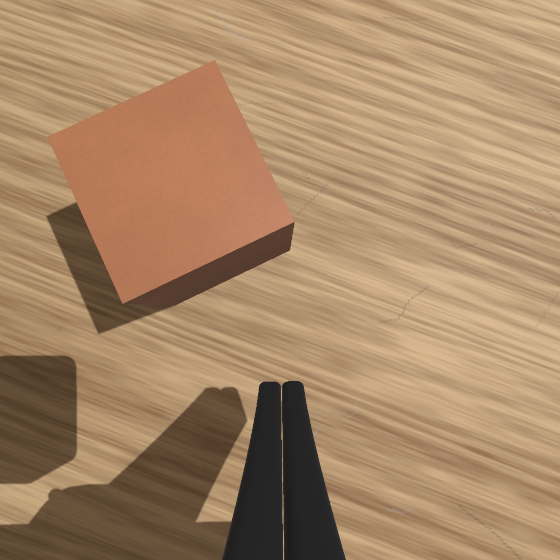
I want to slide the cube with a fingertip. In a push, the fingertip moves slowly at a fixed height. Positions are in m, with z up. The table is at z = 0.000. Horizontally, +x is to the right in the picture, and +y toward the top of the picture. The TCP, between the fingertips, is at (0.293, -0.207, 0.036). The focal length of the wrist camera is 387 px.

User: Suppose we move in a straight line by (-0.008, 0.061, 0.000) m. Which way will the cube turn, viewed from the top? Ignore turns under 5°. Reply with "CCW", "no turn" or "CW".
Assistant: CCW

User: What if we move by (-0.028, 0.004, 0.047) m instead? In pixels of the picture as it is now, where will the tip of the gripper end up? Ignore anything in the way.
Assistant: (107, 451)

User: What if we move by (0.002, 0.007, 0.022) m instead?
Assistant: (289, 394)

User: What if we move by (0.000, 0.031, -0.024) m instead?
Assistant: (281, 294)
